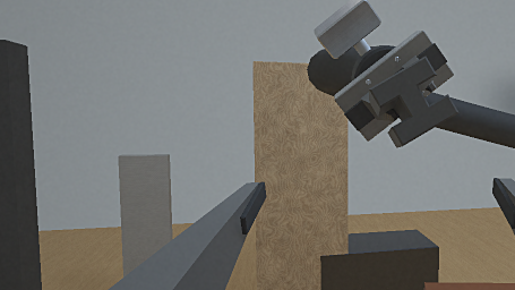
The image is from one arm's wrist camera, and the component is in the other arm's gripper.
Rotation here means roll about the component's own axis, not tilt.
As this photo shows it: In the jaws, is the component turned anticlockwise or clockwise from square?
clockwise

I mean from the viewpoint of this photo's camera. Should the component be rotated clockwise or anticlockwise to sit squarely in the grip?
anticlockwise

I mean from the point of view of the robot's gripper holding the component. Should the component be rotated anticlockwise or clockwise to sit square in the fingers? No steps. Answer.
clockwise

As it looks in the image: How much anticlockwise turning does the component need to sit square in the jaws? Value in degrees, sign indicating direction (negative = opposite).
7
